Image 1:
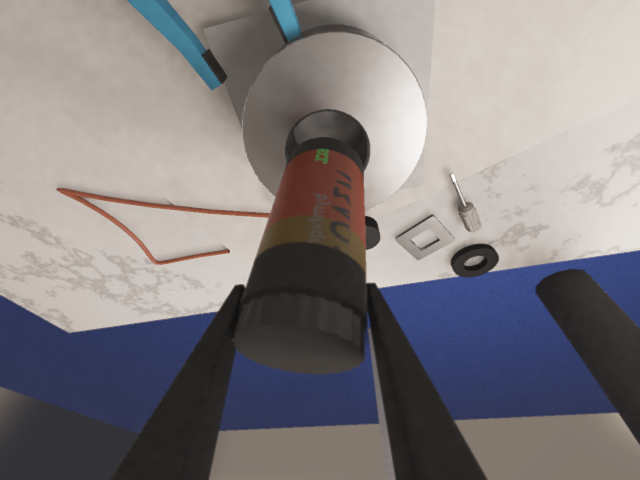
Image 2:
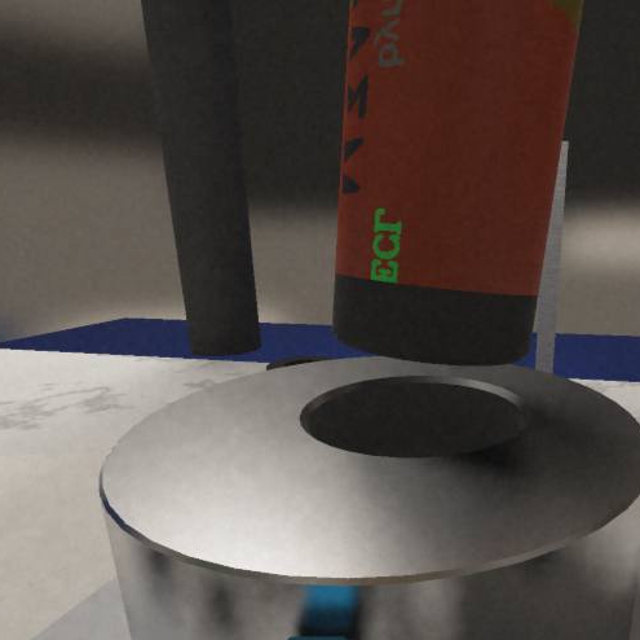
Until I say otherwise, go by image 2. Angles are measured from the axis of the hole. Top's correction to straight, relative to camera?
3° toward the camera.

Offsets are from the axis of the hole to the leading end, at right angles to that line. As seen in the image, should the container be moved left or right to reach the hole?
Left

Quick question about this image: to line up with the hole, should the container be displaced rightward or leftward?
It should be displaced leftward.

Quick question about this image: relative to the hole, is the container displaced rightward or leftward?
It's displaced rightward.

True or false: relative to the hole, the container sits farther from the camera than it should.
True

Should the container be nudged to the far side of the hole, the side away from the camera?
No

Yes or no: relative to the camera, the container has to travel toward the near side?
Yes

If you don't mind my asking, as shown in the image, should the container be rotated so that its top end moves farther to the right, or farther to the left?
Its top end should move 6° farther to the left.

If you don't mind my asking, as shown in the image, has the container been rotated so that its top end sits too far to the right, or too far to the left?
Its top end sits 6° too far to the right.
